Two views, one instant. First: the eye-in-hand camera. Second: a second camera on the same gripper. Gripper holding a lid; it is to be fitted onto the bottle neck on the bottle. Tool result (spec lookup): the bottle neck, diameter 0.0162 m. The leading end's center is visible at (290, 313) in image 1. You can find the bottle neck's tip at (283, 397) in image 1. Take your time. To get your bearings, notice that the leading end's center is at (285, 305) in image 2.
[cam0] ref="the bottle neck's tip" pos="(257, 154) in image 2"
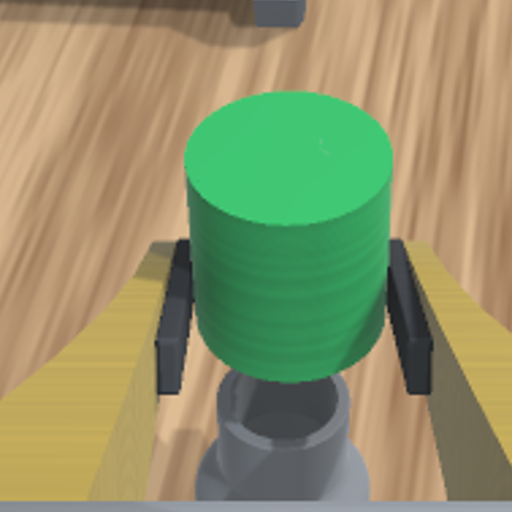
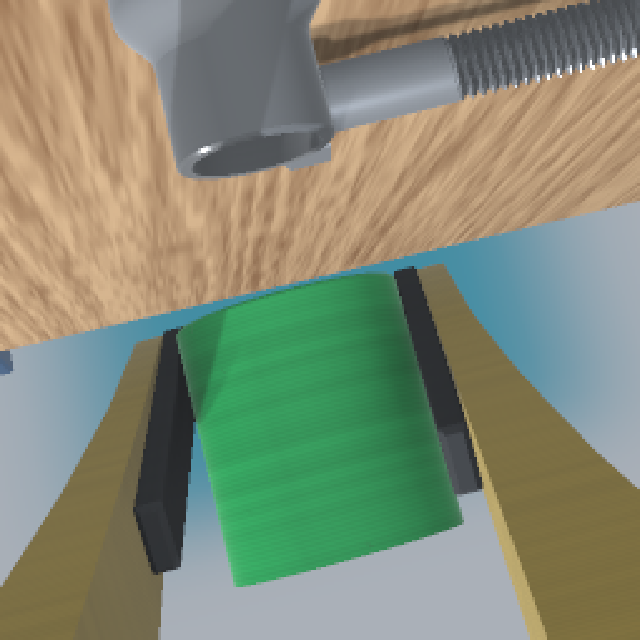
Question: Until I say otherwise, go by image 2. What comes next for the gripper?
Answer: Move the lid 0.8 mm right and 0.6 mm away from the camera. Then slide it straight on.
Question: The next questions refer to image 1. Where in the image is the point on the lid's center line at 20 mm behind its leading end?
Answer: (288, 178)
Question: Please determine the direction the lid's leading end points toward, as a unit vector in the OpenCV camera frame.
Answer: [0.02, 0.72, 0.69]
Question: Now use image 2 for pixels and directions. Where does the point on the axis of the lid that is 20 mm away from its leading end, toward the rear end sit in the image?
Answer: (340, 518)
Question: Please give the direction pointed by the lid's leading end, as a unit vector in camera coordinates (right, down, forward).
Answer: [-0.26, -0.92, 0.30]
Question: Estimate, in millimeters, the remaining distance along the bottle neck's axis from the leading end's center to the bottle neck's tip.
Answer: 15.1 mm
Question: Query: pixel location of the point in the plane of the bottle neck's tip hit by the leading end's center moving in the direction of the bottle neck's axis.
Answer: (249, 155)
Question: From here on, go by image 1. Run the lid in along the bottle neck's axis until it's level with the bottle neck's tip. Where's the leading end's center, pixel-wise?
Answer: (289, 401)
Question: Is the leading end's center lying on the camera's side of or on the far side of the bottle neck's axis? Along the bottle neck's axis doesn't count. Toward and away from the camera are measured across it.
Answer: camera's side
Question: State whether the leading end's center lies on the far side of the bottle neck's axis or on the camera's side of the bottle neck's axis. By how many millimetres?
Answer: camera's side, 0.7 mm
